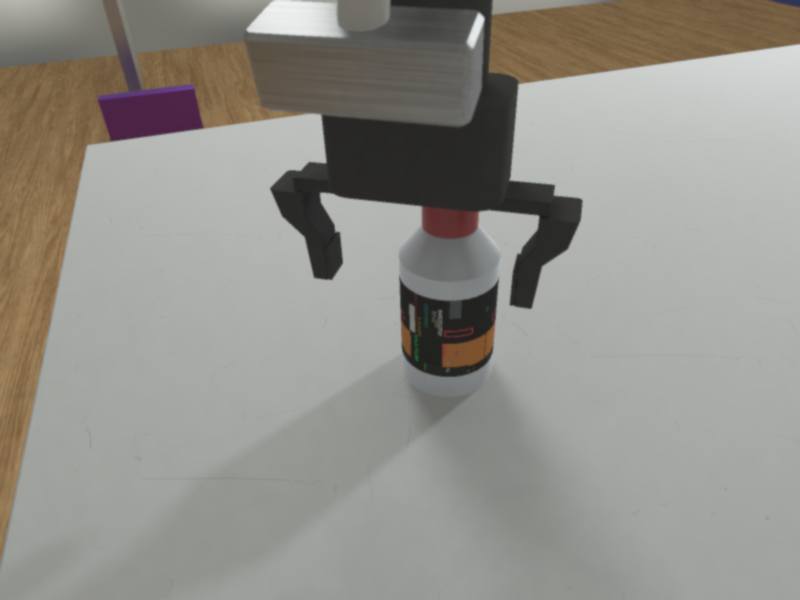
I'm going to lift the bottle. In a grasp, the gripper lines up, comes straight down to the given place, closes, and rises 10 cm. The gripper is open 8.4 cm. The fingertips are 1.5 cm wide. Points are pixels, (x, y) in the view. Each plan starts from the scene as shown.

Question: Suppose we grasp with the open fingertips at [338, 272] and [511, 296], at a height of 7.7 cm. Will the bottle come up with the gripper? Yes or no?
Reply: No

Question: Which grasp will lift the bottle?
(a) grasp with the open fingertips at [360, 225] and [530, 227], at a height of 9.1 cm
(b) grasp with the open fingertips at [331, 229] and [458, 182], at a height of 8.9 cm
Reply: (a)

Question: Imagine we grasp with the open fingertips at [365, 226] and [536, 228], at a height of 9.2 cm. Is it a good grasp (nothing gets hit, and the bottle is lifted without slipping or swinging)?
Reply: Yes.

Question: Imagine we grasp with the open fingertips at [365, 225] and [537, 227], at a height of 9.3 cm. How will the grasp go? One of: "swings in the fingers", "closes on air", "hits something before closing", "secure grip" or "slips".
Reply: secure grip
